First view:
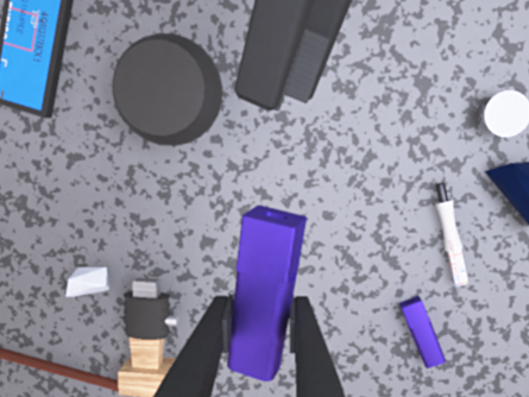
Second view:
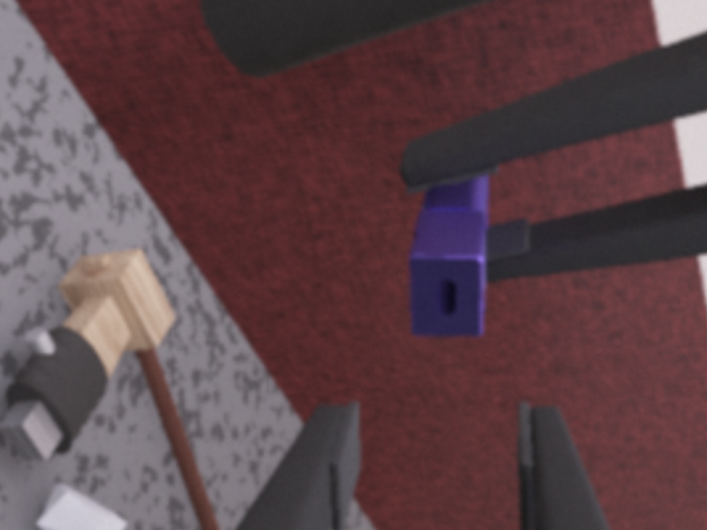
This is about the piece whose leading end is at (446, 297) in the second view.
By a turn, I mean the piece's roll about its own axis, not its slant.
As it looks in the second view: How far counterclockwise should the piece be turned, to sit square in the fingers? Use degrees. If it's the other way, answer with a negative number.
+18
